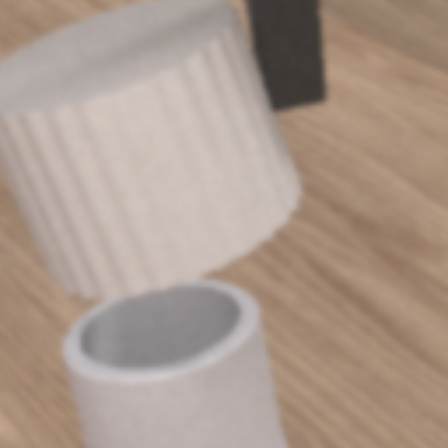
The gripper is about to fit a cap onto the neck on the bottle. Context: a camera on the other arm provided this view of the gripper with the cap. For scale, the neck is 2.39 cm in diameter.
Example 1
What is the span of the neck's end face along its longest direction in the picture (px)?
192
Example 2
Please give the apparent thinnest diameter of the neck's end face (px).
90
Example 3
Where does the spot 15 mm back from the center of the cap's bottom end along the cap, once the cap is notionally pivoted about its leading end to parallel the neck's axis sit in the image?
(152, 112)
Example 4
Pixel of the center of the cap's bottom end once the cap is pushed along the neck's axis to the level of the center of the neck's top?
(199, 333)
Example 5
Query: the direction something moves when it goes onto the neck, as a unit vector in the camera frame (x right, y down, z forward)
[0.07, 0.89, 0.44]
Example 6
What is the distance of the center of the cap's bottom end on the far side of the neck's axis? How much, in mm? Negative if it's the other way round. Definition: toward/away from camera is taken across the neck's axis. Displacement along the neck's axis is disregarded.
-4.1
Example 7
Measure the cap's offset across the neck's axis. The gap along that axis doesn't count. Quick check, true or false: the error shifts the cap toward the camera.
True
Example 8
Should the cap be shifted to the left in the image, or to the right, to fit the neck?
It should be shifted to the left.
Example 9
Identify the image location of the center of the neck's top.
(160, 325)
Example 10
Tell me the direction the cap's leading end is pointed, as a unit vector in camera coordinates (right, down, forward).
[0.24, 0.87, 0.44]
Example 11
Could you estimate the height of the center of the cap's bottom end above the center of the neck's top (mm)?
14.6
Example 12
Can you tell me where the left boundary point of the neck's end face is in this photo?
(65, 347)
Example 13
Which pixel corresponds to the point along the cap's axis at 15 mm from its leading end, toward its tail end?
(131, 116)
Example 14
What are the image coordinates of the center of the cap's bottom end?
(177, 228)
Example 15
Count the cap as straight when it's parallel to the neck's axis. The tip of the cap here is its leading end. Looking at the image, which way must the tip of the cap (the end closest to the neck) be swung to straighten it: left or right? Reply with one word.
left
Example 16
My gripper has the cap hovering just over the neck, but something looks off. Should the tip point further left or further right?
Further left.
